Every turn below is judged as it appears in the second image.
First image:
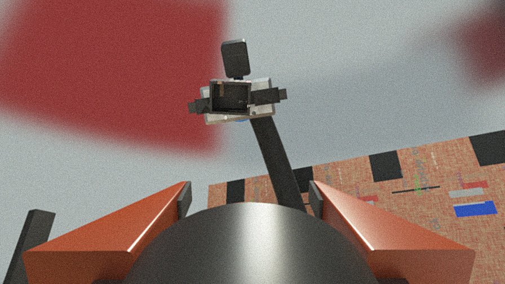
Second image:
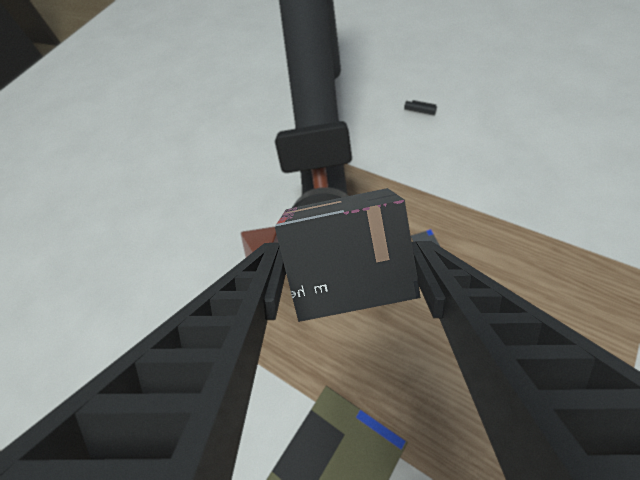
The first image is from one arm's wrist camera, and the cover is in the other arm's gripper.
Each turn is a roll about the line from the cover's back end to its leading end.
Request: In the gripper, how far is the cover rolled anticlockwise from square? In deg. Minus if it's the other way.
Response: +11
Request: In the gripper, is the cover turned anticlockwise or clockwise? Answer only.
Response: anticlockwise
